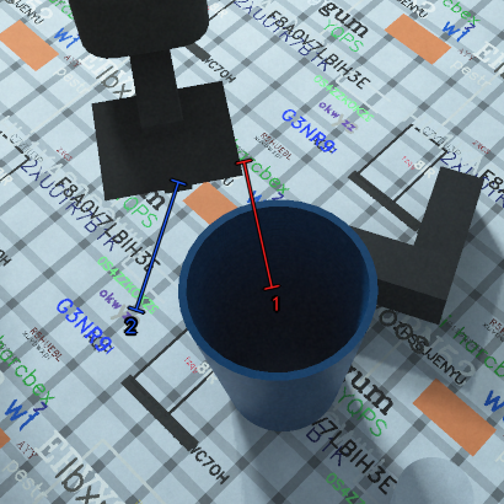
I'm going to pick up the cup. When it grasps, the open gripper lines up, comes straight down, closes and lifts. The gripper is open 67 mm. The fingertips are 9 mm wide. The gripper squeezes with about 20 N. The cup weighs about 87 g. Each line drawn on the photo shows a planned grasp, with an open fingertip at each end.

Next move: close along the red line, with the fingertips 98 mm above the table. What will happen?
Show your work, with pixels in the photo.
Open fingertips: (243, 161) and (271, 287)
Way in: clear.
The fingers overlap it by 14 mm from their tips.
Width at the pads: 5 mm
Once gripped, the pads press on it head-on.
Weight: about 87 g
Center of mass: (281, 338), 40 mm horizontally from the middle of where it's gripped
The pads can hold that.
Answer: It's held firmly, and lifts cleanly.
